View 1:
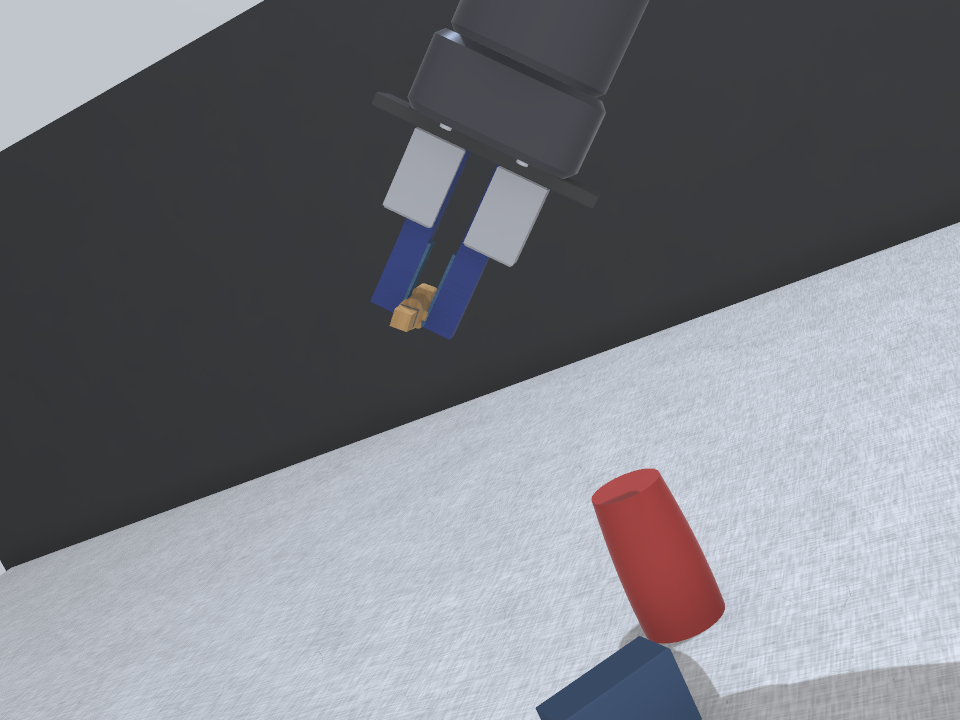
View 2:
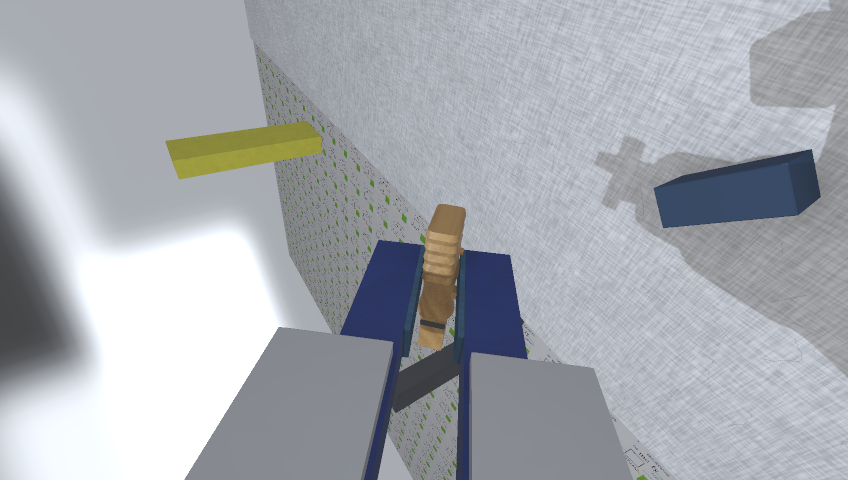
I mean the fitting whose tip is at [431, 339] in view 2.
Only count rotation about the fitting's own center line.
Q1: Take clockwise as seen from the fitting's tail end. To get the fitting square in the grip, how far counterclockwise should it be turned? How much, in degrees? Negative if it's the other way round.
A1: 6
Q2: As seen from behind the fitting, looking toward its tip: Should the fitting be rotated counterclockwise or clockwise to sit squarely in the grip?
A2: Counterclockwise
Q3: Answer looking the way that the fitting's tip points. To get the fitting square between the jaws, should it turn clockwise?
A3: No
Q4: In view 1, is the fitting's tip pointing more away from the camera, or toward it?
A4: Toward
